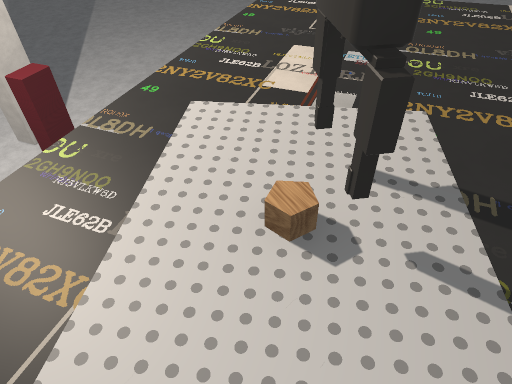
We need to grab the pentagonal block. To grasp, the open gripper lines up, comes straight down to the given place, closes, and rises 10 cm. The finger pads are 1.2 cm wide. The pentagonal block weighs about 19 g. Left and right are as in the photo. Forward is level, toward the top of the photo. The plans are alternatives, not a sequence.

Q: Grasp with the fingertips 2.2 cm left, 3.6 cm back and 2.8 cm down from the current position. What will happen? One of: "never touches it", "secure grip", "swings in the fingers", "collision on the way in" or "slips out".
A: secure grip

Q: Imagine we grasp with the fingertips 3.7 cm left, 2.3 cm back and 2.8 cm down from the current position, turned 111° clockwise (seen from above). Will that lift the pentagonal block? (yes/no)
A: yes

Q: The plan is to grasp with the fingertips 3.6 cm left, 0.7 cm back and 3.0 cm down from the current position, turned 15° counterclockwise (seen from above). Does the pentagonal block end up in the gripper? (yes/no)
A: no

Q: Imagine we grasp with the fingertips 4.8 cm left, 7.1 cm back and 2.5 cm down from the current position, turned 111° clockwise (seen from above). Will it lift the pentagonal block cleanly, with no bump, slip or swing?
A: No.

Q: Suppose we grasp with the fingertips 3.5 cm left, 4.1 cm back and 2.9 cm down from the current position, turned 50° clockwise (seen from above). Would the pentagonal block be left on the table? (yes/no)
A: no

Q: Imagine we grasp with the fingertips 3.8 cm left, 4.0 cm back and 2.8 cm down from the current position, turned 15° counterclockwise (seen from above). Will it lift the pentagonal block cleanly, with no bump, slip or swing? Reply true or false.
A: true

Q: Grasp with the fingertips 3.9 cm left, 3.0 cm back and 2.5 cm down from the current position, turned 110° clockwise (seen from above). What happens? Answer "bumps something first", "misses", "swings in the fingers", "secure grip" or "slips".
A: secure grip

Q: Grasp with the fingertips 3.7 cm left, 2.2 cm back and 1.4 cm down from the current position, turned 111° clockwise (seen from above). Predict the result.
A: It's held firmly, and lifts cleanly.
